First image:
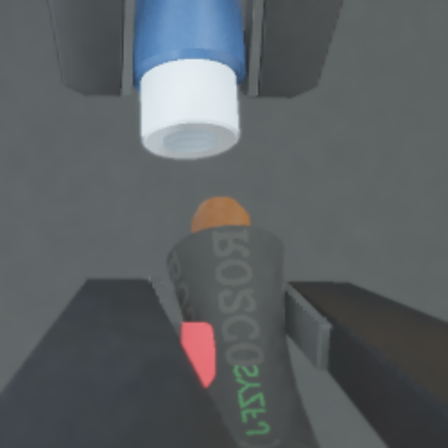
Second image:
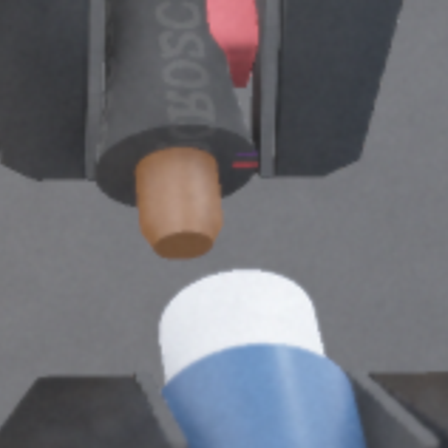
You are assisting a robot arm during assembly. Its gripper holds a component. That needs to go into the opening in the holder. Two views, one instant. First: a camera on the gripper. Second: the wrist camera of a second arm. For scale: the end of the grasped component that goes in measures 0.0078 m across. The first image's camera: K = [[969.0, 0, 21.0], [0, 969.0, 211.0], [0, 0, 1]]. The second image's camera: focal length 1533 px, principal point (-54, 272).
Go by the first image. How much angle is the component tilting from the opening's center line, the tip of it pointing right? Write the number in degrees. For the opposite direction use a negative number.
-4

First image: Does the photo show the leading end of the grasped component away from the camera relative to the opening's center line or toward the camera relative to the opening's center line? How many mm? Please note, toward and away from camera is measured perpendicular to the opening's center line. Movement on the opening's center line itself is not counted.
1 mm away

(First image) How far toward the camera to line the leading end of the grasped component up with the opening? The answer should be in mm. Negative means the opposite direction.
1

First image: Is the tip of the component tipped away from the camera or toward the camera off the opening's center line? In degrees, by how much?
18° away

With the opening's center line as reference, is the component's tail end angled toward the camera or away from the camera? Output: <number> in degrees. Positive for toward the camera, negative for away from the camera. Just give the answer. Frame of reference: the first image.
18
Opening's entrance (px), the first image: (190, 141)
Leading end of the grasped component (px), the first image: (218, 209)
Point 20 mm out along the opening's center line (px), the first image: (196, 277)
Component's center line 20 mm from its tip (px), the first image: (236, 335)
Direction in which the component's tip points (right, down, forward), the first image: [0.01, -0.80, 0.61]
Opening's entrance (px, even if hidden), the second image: (235, 322)
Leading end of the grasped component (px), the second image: (183, 246)
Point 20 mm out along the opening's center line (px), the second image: (207, 176)
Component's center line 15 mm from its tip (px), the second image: (170, 112)
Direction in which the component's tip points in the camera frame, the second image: [0.01, 0.88, -0.47]
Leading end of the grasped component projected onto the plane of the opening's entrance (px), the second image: (196, 323)
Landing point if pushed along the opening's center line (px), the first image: (214, 142)
